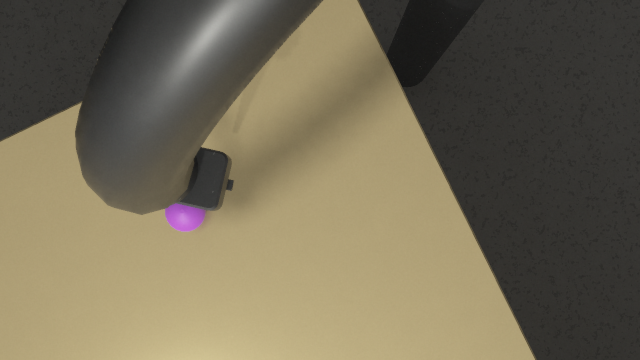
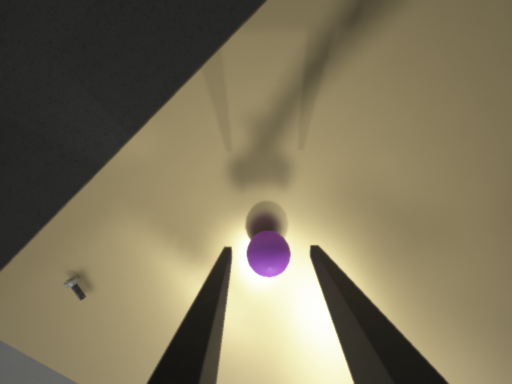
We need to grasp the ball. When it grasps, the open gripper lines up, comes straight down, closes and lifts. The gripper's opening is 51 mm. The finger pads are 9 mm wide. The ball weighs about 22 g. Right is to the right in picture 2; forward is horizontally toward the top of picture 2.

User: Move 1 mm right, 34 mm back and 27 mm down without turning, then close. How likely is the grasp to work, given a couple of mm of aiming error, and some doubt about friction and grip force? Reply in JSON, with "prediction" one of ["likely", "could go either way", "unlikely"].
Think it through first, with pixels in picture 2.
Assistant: Open fingertips: (238, 266) and (299, 265)
Their height above the table: 38 mm
Way in: clear.
The fingers overlap it by 3 mm from their tips.
They meet a corner or a slope.
That's too steep for friction to hold.
Answer: {"prediction": "unlikely"}
